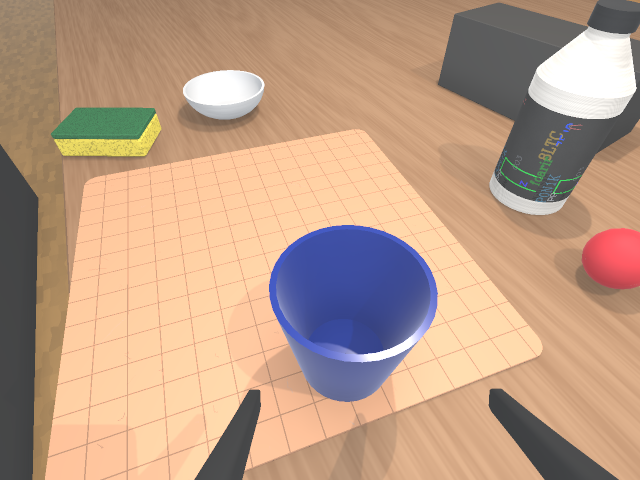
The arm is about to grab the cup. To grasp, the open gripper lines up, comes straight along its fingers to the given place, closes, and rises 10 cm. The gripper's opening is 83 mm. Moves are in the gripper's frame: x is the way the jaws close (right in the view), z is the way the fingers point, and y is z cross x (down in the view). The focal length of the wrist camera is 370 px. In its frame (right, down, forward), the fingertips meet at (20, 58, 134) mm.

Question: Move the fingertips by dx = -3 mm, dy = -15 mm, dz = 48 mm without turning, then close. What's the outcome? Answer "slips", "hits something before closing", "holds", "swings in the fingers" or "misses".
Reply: holds

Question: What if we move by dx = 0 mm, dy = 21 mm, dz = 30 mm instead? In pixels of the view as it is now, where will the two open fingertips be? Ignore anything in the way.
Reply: (271, 407) and (456, 406)

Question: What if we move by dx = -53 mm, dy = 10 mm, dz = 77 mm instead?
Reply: (189, 342) and (334, 342)

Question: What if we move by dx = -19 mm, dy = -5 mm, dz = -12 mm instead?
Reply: (198, 406) and (450, 404)

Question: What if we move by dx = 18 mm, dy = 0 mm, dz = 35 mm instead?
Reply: (311, 357) and (492, 357)
